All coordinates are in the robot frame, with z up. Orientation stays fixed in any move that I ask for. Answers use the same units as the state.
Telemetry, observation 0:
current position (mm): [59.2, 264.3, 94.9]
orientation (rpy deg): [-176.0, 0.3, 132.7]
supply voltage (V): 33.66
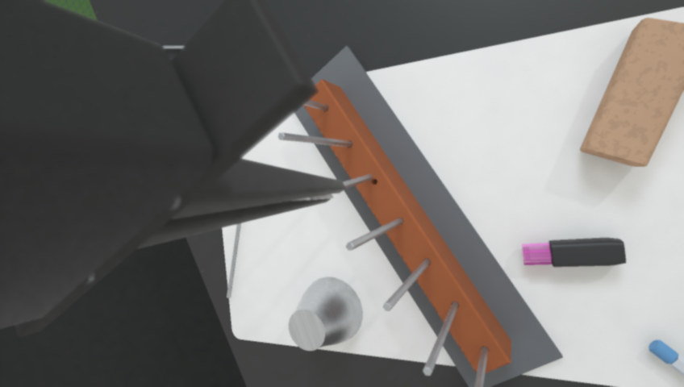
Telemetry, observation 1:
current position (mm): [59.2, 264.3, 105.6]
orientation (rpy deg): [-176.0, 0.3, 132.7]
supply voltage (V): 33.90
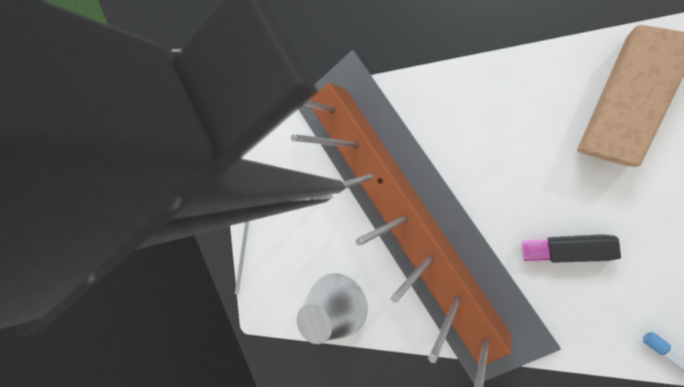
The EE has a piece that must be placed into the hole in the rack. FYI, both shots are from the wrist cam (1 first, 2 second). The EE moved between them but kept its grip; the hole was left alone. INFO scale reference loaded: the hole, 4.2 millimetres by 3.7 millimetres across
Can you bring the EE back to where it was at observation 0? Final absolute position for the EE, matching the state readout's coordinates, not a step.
[59.2, 264.3, 94.9]
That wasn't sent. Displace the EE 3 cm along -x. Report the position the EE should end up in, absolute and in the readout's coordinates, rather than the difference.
[29.2, 264.3, 105.6]
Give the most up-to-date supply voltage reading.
33.90 V
